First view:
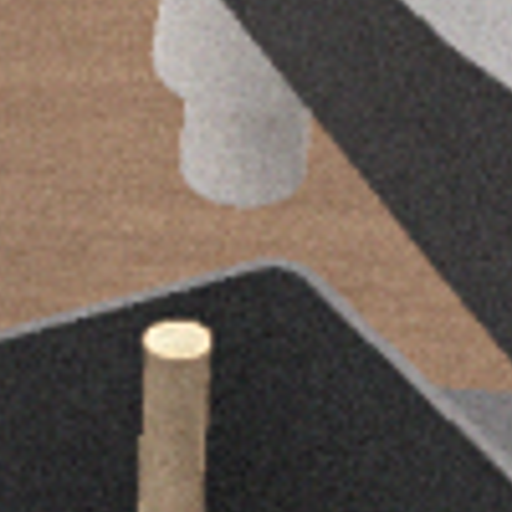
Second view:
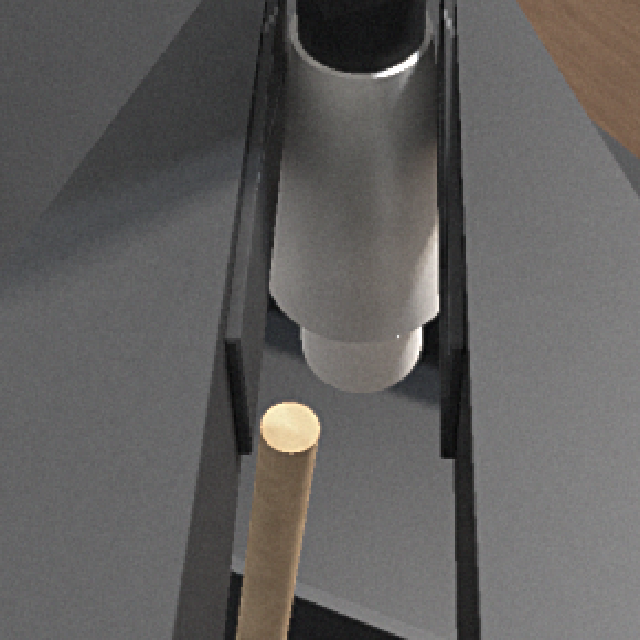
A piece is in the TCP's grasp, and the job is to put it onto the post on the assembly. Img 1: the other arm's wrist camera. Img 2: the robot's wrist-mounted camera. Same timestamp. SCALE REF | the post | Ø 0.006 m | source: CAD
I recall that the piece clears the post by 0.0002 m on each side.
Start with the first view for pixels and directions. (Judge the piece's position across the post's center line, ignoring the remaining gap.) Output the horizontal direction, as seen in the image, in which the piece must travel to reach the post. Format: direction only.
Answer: left
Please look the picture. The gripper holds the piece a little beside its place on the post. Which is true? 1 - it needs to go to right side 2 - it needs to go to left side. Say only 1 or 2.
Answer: 2
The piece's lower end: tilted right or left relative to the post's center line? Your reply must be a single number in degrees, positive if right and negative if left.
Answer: 0.3
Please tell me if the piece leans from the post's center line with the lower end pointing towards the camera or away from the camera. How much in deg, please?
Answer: 8.5° away
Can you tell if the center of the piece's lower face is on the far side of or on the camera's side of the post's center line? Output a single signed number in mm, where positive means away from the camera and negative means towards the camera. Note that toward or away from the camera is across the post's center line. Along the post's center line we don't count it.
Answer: 2.7
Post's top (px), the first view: (178, 340)
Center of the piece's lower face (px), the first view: (244, 168)
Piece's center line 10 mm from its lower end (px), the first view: (249, 77)
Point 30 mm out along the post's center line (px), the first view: (192, 47)
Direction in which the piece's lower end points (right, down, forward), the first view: [0.04, 0.67, 0.74]
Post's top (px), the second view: (290, 427)
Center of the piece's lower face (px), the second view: (361, 341)
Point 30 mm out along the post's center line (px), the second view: (318, 221)
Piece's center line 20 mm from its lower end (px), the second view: (361, 204)
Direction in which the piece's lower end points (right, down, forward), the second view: [-0.01, 0.74, 0.67]
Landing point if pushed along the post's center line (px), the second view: (342, 448)
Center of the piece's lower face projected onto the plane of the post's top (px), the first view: (234, 326)
